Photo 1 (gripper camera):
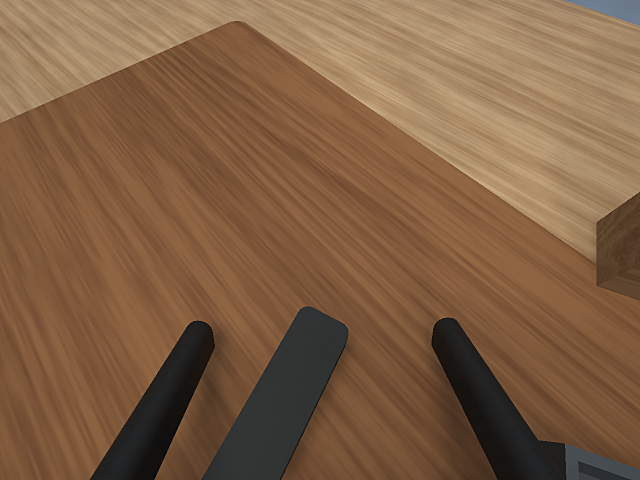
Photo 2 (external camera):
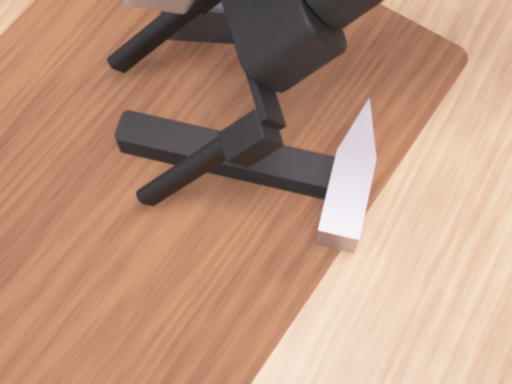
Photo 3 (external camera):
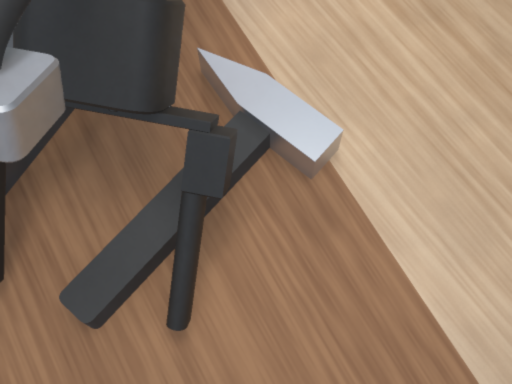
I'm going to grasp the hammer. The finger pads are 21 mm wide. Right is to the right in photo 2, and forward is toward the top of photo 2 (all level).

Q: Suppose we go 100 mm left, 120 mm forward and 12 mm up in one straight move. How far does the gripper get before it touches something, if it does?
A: About 43 mm
